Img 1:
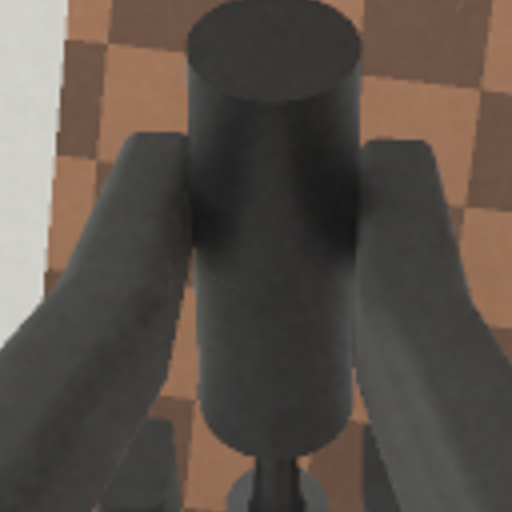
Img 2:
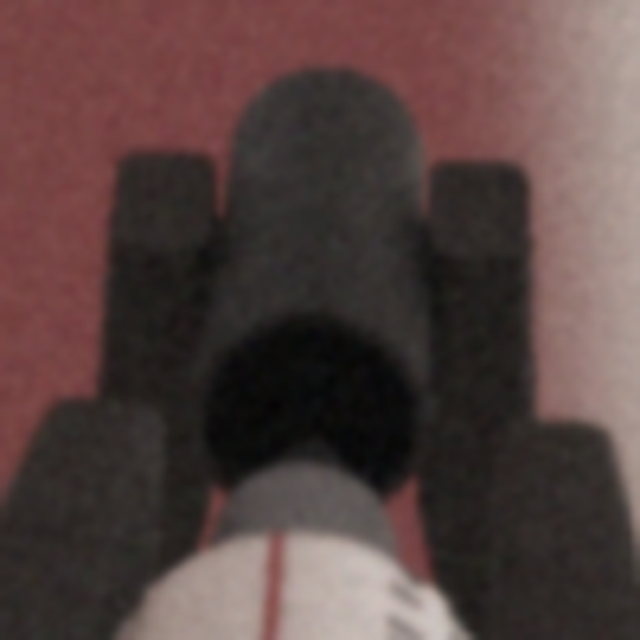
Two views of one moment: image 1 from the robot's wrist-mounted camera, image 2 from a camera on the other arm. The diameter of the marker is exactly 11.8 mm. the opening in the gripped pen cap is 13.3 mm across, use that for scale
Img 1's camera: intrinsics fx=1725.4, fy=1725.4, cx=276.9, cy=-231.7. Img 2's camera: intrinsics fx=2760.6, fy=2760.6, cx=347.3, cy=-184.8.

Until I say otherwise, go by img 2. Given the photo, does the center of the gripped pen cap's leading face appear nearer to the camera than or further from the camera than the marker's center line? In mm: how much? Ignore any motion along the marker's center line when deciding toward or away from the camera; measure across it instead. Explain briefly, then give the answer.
Leading end at (310, 422), marker at (308, 465)
Gap along the axis ≈ 6.0 mm
Pushed straight on, it lands at (307, 465)
Its miss has a component of 0.4 px further from the camera
Scale that way ≈ 15.23 px/mm
Offset = 0.4 / 15.23 = 0.0 mm
=> 0.0 mm
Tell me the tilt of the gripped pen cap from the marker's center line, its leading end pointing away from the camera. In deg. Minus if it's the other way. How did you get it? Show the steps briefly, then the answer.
Leading end at (310, 422)
30 mm back along its center line: (322, 225)
If it were straight, that would be at (321, 243)
The difference has a component of 18.0 px nearer to the camera
At about 12.85 px/mm, that's 18.0 / 12.85 = 1.4 mm
Its rear end leans asin(1.4 / 30) = 3° that way, so its leading end points further from the camera
=> +3
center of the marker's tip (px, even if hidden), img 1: (276, 438)
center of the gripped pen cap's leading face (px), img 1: (276, 398)
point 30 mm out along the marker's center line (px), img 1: (274, 220)
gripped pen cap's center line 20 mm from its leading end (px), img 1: (275, 245)
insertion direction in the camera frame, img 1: [0.01, 0.86, 0.52]
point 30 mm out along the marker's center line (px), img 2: (320, 274)
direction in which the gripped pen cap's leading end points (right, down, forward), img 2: [-0.02, 0.27, -0.96]
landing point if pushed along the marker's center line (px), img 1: (277, 438)
